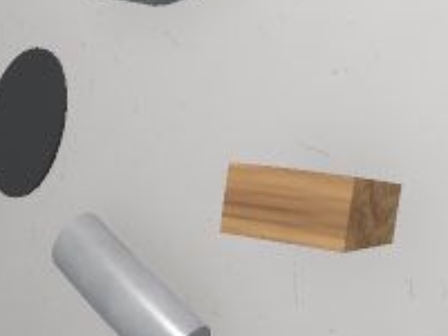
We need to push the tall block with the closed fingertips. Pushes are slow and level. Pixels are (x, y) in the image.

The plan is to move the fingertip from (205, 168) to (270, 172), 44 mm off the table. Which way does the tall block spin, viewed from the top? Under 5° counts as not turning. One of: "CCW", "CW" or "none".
CW
